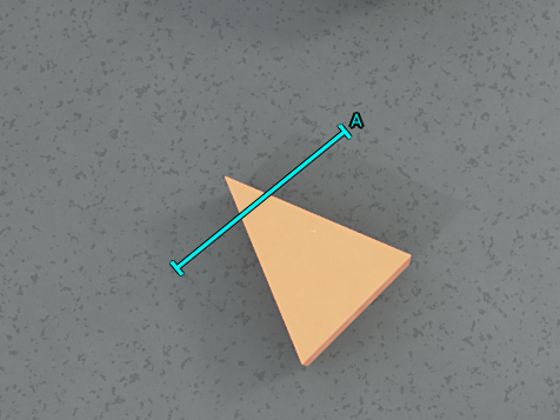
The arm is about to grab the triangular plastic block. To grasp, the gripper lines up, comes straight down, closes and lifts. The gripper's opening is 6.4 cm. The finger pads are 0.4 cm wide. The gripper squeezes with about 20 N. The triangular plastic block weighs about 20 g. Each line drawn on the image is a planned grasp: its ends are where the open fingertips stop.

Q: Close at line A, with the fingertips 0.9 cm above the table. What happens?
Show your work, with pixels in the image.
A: Open fingertips: [176, 268] and [344, 131]
Way in: clear.
The fingers overlap it by 1.0 cm from their tips.
Width at the pads: 0.8 cm
Once gripped, the pads press on it about 20° from head-on.
Weight: about 20 g
Center of mass: [314, 268], 2.6 cm horizontally from the middle of where it's gripped
The pads can hold that.
Answer: It's held firmly, and lifts cleanly.
